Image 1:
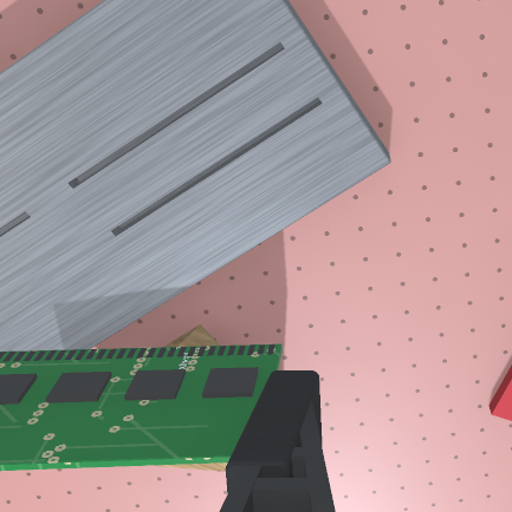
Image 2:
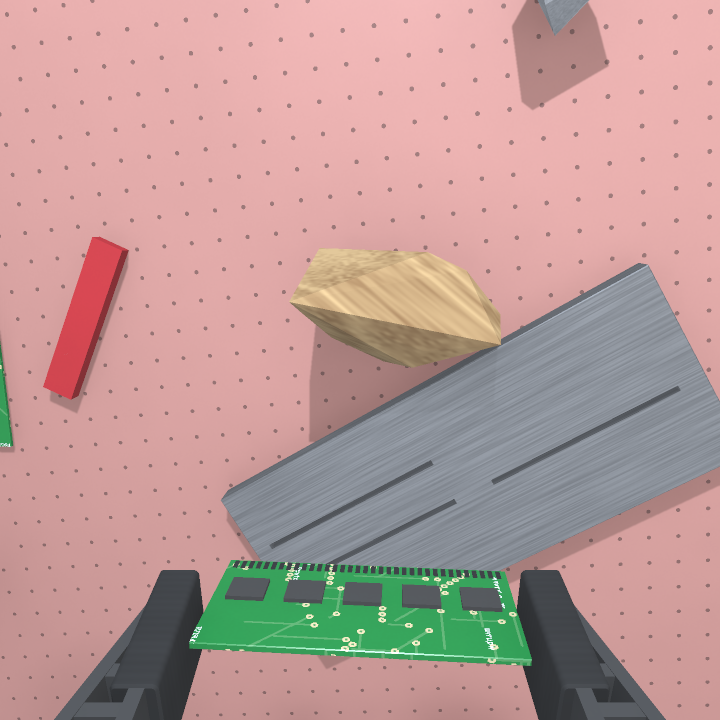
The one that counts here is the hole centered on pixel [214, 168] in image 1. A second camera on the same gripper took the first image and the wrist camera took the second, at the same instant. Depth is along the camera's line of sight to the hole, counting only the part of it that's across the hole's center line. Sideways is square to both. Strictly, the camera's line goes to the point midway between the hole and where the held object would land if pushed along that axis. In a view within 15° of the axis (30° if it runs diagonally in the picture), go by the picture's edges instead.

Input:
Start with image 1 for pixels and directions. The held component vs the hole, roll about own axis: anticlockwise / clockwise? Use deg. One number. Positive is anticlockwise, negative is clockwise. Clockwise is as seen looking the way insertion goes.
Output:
-32

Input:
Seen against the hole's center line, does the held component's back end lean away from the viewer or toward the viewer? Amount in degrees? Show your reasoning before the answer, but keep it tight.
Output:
If it were straight, the held component would be seen about 36° from end-on
It's seen about 38° from end-on
Its back end leans 38 - 36 = 2° away from the viewer, so its leading end points toward the viewer
Answer: Away, 2°

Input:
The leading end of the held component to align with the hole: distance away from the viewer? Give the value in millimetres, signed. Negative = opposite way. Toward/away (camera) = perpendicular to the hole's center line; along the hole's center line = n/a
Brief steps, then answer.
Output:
Image 1: leading end at (105, 351), hole at (214, 168)
Image 2: leading end at (366, 567), hole at (348, 506)
Let g be the gap along the axis, d the offset away from image 1's camera, and s the offset to the right in image 1
s ≈ -1.9 mm
In image 1 it looks 43.7 mm out along the axis: 0.35 g + 0.94 d + 0.01 s = 43.7
In image 2 it looks 14.2 mm out along the axis: 0.44 g - 0.85 d - 0.29 s = 14.2
Solving: g = 70.3 mm, d = 20.3 mm
Answer: -20.3

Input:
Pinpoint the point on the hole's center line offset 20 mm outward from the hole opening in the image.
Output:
(201, 192)

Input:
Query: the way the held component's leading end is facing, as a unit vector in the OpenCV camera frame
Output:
[-0.06, -0.44, 0.90]

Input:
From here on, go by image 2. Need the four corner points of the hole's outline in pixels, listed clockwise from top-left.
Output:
(271, 543), (428, 461), (431, 466), (274, 548)

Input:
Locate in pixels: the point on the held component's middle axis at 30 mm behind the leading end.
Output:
(358, 640)

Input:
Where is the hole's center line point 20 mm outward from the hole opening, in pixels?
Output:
(342, 531)

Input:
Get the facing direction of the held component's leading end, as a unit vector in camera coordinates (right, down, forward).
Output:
[0.06, -0.20, 0.98]

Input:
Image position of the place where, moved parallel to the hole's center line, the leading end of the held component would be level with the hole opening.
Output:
(382, 466)

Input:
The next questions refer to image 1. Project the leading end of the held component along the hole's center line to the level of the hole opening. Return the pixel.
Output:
(176, 223)

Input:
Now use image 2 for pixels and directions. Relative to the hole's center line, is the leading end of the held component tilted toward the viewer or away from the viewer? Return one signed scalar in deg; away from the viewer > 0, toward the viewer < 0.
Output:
1
